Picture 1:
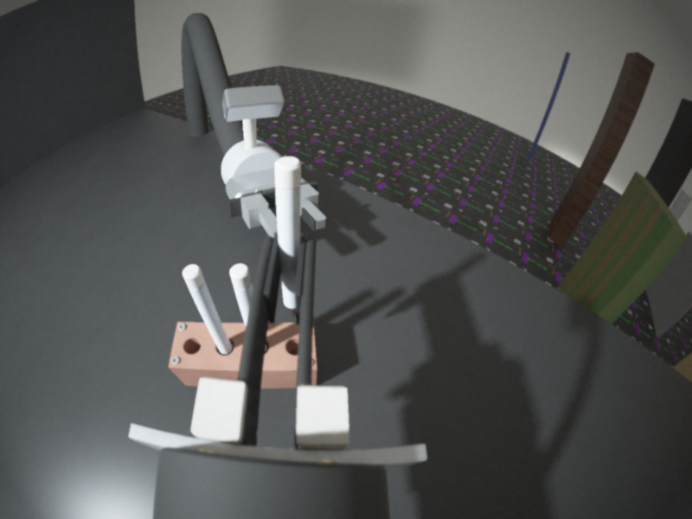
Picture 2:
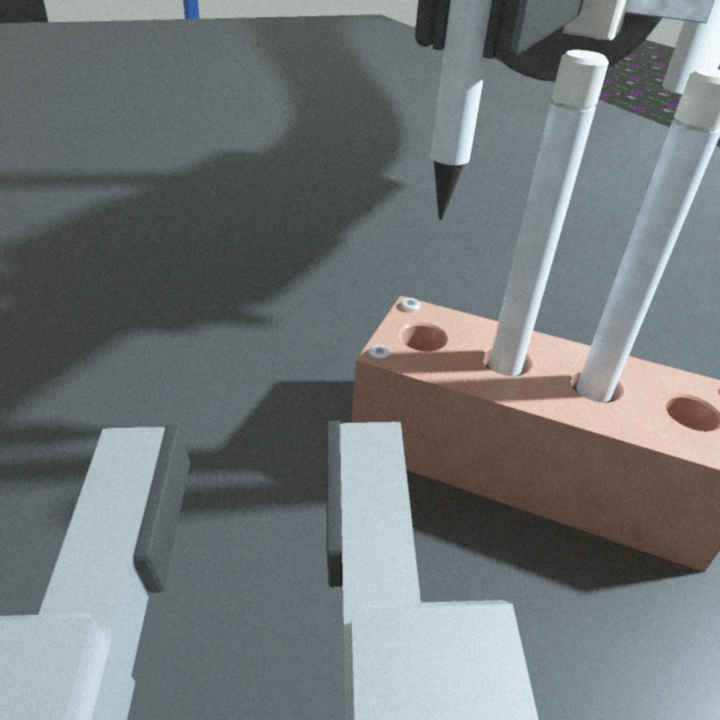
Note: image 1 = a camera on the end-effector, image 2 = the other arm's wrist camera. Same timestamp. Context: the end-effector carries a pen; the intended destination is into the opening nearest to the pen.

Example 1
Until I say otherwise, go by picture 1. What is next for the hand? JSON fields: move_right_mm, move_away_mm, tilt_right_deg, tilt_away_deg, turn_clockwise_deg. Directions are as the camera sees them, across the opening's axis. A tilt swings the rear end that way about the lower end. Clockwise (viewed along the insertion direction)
{"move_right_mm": -0.1, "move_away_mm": 0.0, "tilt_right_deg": 0, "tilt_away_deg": 0, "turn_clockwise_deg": 0}
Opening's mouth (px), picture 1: x=295, y=346
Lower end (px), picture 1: x=293, y=317
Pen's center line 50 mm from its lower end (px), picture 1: x=290, y=264
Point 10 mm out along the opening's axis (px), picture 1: x=294, y=340
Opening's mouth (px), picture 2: x=423, y=336
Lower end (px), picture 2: x=440, y=219
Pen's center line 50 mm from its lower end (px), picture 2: x=470, y=21
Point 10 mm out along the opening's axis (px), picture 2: x=427, y=310
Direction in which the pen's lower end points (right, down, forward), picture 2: [-0.06, 0.78, 0.62]
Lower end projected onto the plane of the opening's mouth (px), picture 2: x=422, y=336
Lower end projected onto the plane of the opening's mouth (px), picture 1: x=295, y=346

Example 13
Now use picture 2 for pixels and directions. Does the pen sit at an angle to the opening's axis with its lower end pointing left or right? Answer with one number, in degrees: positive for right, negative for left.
0
